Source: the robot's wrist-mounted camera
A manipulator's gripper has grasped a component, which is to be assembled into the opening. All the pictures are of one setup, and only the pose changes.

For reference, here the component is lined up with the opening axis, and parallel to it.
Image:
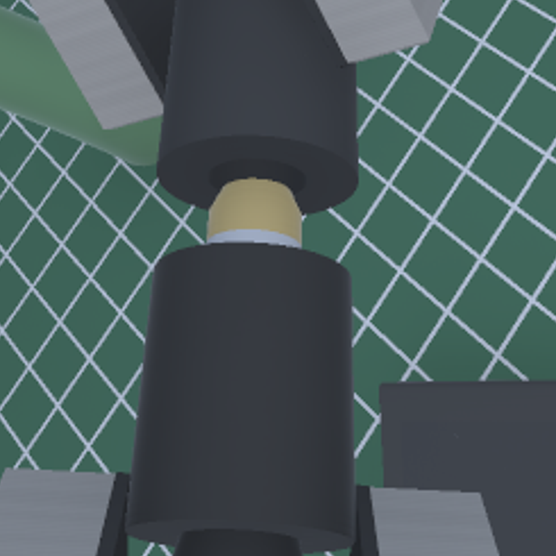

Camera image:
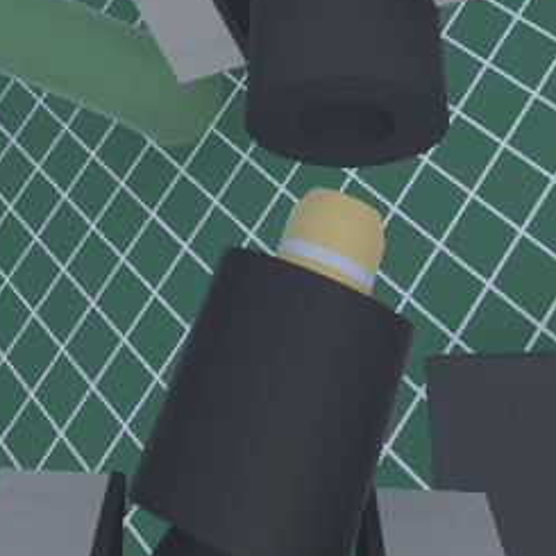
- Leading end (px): (346, 203)

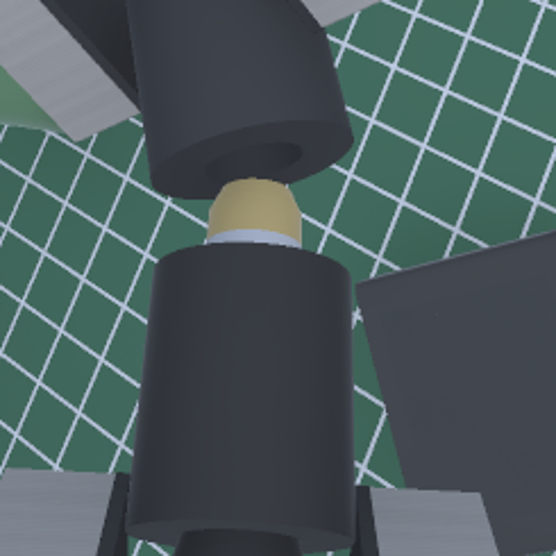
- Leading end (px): (256, 192)

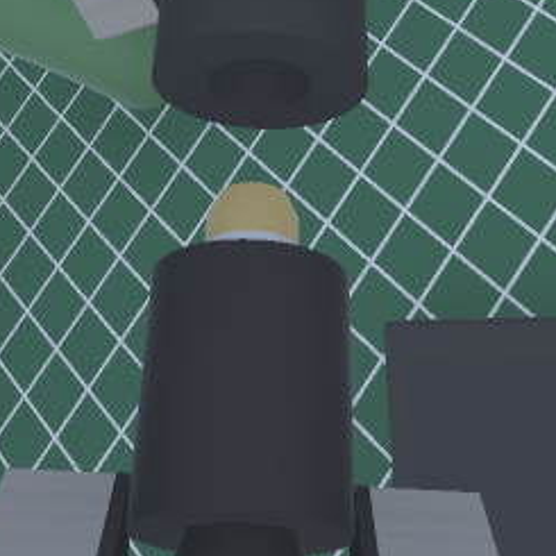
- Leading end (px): (253, 197)

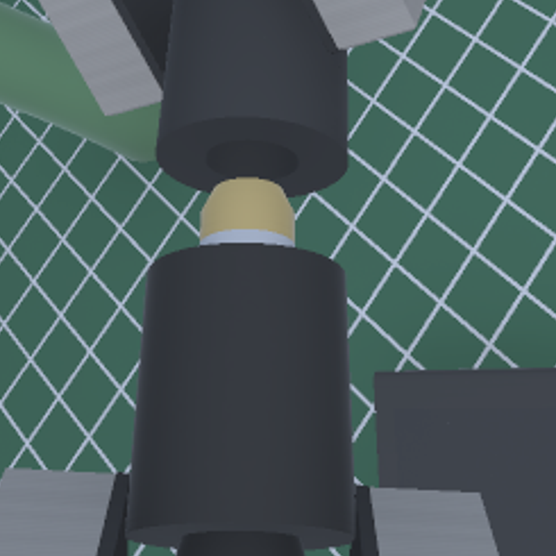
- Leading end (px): (248, 191)
